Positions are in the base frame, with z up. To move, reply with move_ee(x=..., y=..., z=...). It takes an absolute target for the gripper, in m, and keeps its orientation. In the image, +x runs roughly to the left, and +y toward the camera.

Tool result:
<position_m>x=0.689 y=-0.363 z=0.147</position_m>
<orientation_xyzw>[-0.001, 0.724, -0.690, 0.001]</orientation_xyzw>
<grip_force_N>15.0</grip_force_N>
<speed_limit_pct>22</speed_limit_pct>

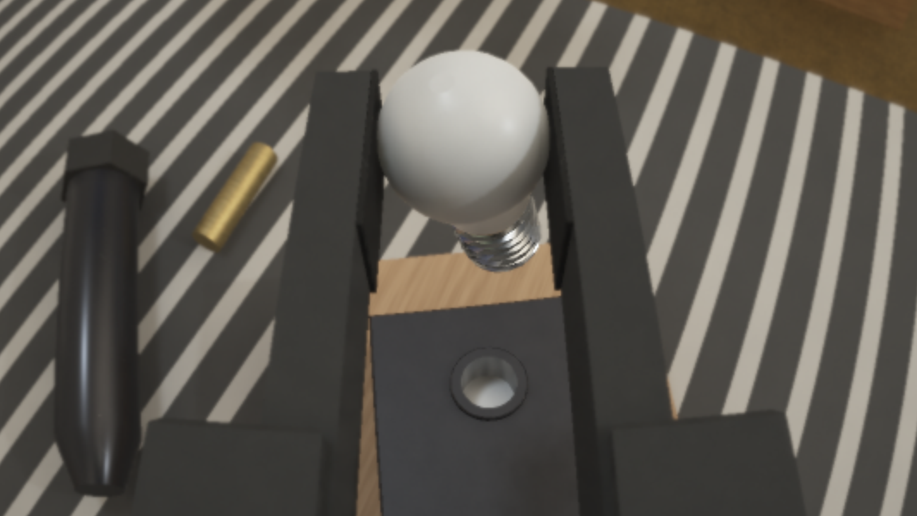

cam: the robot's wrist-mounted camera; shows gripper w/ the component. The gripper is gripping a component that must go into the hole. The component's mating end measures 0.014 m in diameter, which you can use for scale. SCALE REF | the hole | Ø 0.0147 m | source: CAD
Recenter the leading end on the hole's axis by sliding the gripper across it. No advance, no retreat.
move_ee(x=0.690, y=-0.367, z=0.147)
